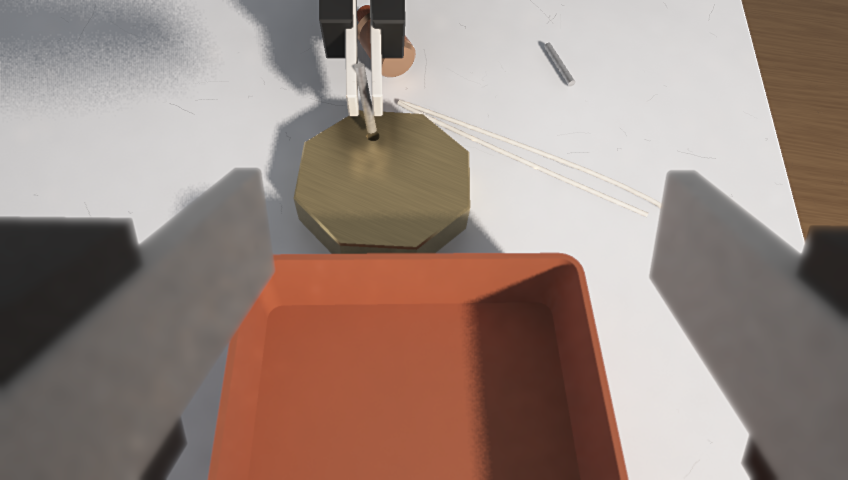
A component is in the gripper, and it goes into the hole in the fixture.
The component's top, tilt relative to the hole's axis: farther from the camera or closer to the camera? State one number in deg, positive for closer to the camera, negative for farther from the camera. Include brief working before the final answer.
Tip at (371, 130)
30 mm back along its center line: (360, 71)
If it were straight, that would be at (369, 82)
The difference has a component of 13.1 px farther from the camera
At about 1.62 px/mm, that's 13.1 / 1.62 = 8.1 mm
Its top leans asin(8.1 / 30) = 16° that way, so its tip points closer to the camera
So: -16
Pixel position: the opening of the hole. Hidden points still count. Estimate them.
(373, 136)
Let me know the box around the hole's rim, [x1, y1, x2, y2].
[366, 131, 379, 141]
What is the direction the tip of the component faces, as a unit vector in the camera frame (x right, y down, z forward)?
[0.10, 0.73, 0.68]
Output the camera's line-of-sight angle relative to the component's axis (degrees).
59°
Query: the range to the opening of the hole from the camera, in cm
27.1 cm
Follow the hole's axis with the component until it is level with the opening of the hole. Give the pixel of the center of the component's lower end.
(372, 135)
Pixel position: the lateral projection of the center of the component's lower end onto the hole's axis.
(373, 131)
